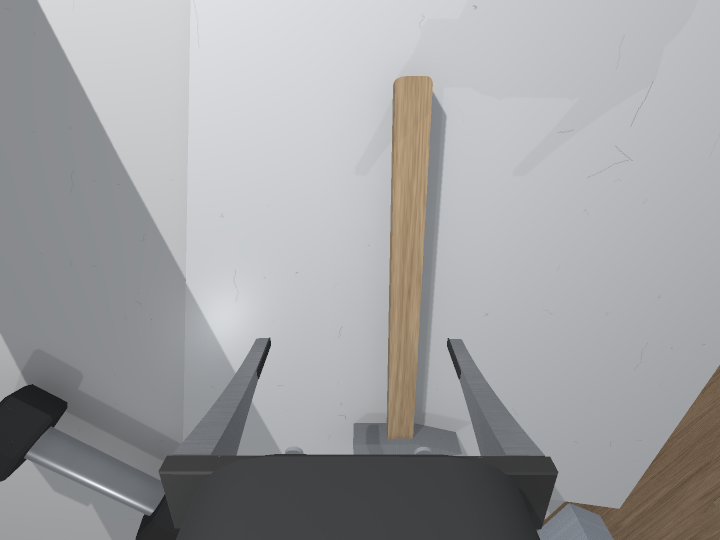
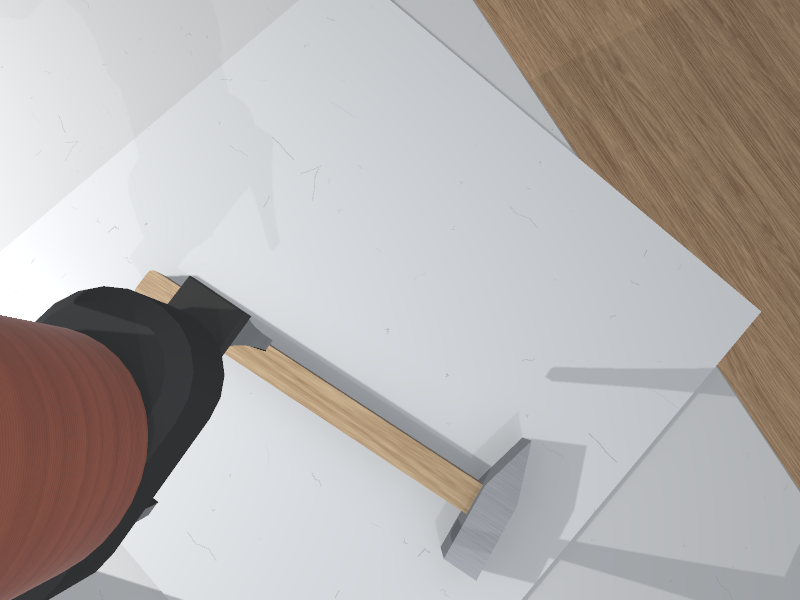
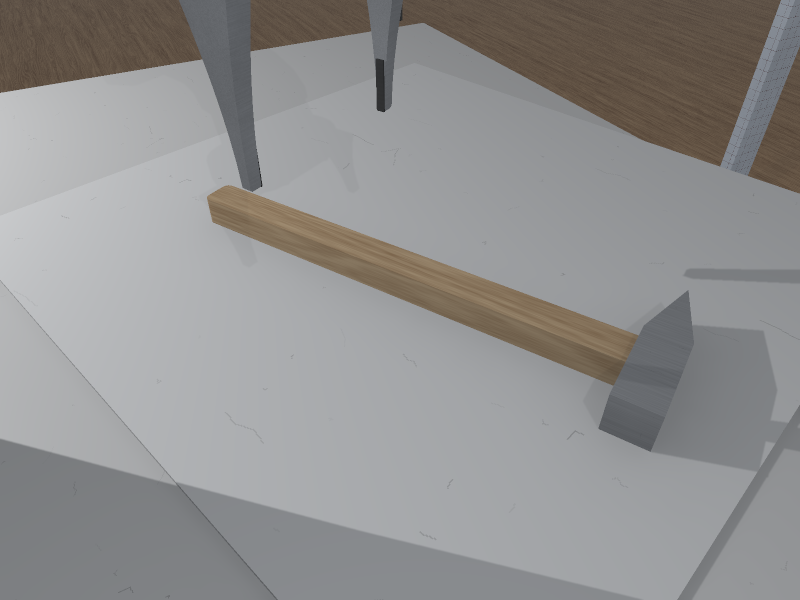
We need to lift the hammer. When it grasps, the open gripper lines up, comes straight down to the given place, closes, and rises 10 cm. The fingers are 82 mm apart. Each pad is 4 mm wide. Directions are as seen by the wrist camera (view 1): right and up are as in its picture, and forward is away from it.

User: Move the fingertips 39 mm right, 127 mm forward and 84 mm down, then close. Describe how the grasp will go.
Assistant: It's held firmly, and lifts cleanly.

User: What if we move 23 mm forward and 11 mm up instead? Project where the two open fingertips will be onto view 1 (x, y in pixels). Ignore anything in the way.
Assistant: (281, 311) and (437, 312)

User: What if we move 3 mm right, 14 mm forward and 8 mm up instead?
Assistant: (282, 319) and (446, 320)

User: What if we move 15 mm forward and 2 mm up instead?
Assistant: (277, 332) and (439, 333)

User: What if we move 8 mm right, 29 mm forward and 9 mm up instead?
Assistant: (297, 313) and (449, 314)

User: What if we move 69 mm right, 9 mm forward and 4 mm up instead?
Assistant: (416, 330) and (583, 331)

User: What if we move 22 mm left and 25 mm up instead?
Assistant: (223, 287) and (400, 288)

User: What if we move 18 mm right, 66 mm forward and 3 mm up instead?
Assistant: (322, 316) and (451, 317)

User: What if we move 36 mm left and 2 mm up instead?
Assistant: (194, 337) and (370, 338)
